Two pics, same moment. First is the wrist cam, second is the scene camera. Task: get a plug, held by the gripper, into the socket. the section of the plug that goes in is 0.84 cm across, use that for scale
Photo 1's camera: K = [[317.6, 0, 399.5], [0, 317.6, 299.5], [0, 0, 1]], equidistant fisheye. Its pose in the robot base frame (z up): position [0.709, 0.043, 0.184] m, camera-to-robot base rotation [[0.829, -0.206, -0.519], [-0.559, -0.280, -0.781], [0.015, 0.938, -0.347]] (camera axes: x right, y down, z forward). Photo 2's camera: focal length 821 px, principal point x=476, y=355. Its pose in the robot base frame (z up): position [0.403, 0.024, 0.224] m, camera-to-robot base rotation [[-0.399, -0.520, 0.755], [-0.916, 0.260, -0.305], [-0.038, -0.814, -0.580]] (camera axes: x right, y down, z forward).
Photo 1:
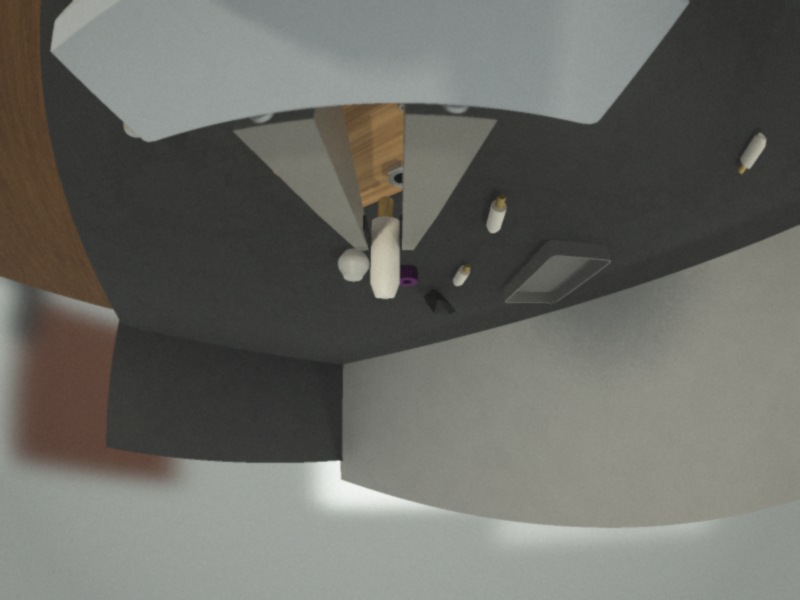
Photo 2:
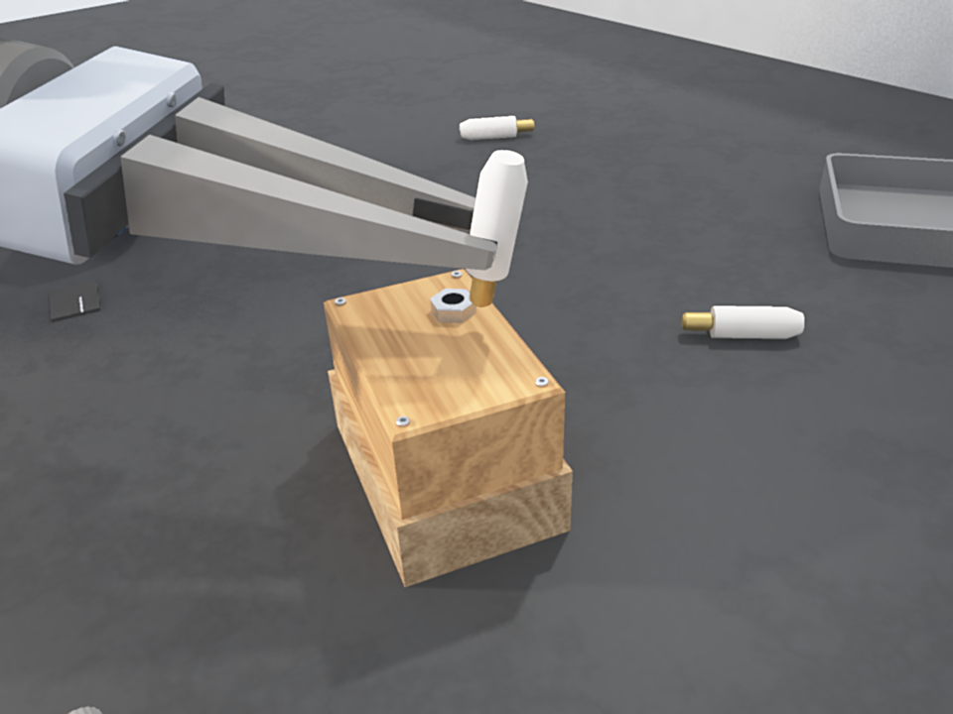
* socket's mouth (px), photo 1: x=401, y=178
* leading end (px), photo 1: x=386, y=199
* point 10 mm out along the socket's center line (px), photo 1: x=402, y=192
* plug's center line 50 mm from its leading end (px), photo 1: x=384, y=287
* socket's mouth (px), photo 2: x=452, y=298
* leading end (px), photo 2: x=480, y=302
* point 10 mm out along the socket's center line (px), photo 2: x=451, y=274
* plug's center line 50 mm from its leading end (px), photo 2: x=505, y=171
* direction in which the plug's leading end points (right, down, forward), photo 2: [-0.15, 0.77, 0.61]
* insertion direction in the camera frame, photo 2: [0.04, 0.81, 0.58]
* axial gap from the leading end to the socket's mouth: 4.7 mm
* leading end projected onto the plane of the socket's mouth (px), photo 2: x=480, y=313
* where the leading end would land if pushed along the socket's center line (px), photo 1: x=386, y=192
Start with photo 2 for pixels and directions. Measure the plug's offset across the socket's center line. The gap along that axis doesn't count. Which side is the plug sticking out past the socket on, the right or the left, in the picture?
right
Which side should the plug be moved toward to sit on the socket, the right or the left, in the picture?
left
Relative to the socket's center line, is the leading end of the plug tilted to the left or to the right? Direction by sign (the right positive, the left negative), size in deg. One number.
-11
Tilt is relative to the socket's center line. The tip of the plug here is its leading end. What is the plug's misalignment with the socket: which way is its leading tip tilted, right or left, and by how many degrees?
Left, 11 degrees
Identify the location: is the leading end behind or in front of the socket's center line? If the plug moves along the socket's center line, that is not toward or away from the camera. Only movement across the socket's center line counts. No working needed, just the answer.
in front
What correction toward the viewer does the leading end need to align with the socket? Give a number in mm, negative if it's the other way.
-11.0
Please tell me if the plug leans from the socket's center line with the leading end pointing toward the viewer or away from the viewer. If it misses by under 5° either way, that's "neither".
neither
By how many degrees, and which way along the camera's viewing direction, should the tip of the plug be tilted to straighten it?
3° toward the camera
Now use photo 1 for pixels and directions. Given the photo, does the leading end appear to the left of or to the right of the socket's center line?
left
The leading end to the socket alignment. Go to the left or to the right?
right
